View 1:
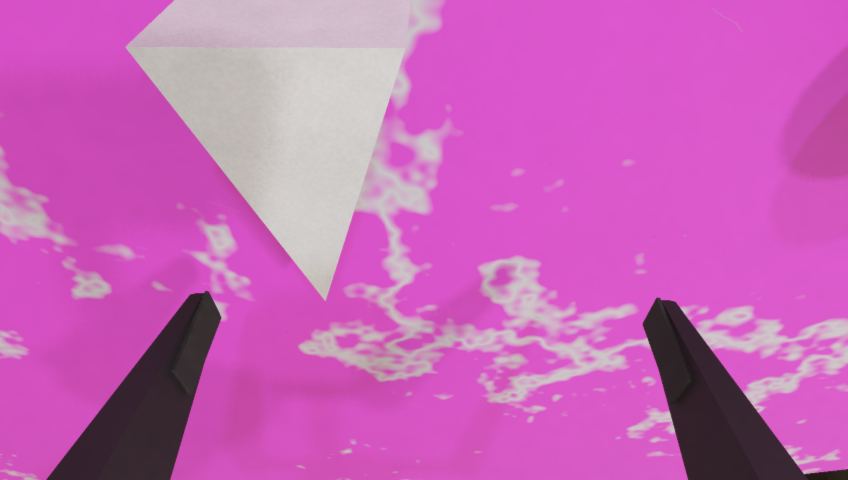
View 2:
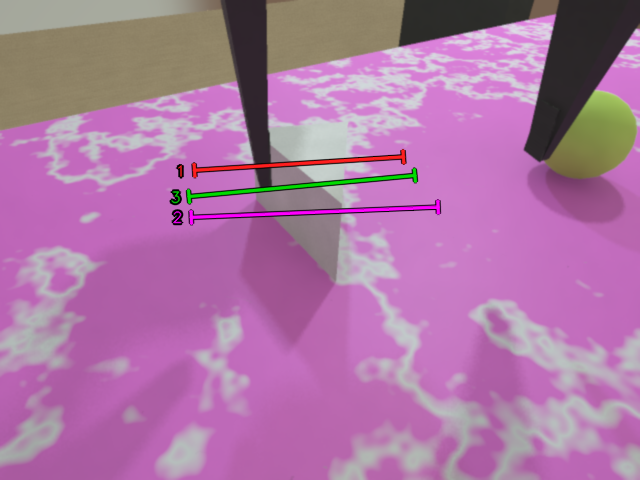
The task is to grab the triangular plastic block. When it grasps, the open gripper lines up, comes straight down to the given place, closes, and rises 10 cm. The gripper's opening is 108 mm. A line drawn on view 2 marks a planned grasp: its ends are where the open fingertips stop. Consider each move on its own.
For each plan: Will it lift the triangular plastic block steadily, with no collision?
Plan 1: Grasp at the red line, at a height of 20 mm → Yes
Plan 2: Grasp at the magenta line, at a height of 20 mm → Yes
